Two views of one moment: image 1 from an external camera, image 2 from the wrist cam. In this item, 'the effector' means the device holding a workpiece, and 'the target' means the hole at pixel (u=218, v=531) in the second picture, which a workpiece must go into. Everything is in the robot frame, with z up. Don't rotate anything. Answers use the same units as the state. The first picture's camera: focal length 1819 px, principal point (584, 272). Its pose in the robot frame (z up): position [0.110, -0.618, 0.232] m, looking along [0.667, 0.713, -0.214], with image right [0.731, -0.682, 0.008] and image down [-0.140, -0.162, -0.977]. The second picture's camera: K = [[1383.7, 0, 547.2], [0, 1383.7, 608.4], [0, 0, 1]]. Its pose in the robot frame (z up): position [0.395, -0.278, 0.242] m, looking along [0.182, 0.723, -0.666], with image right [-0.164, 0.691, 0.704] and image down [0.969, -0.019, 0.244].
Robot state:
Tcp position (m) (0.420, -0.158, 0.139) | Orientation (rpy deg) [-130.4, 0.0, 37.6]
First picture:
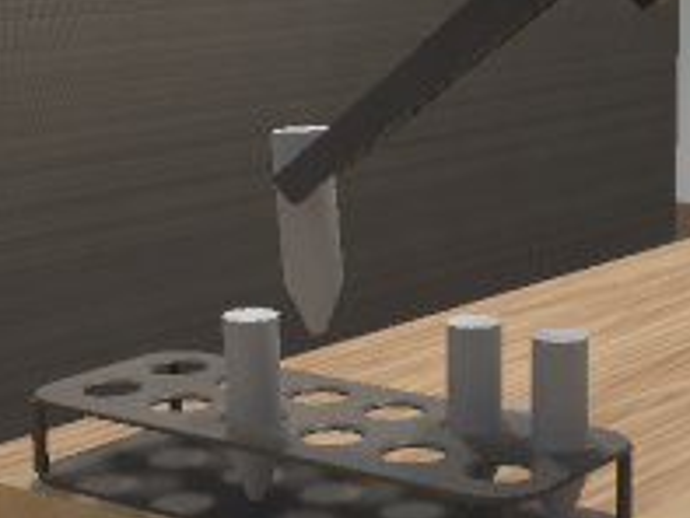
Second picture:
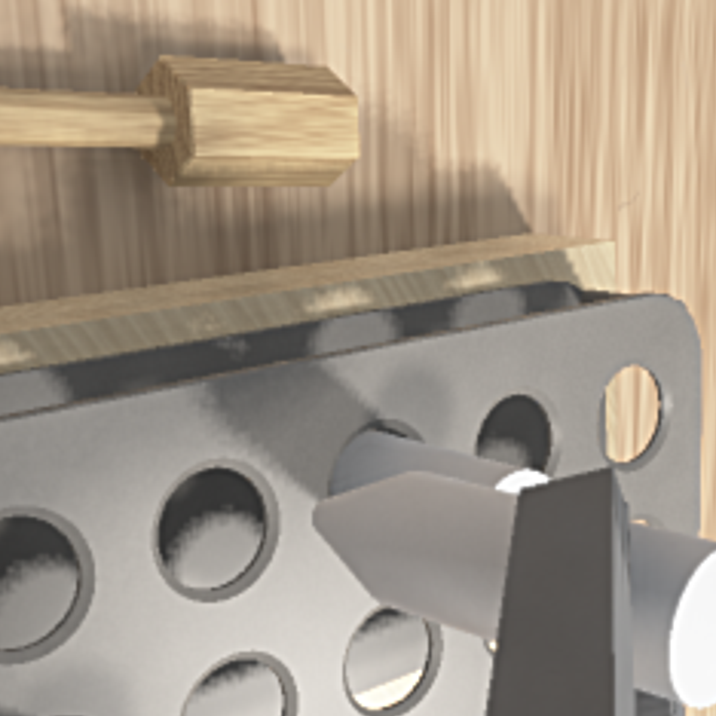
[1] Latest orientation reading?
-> [-130.4, 0.0, 37.6]
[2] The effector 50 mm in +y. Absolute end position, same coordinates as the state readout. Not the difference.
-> (0.420, -0.108, 0.139)
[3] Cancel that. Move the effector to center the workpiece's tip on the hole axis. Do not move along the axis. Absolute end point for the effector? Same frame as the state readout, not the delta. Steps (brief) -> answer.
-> Now at (0.420, -0.158, 0.139)
Move by (0.010, 0.008, 0.000)
x: 0.420 + 0.010 = 0.430
y: -0.158 + 0.008 = -0.150
z: 0.139 + 0.000 = 0.139
=> (0.430, -0.150, 0.139)
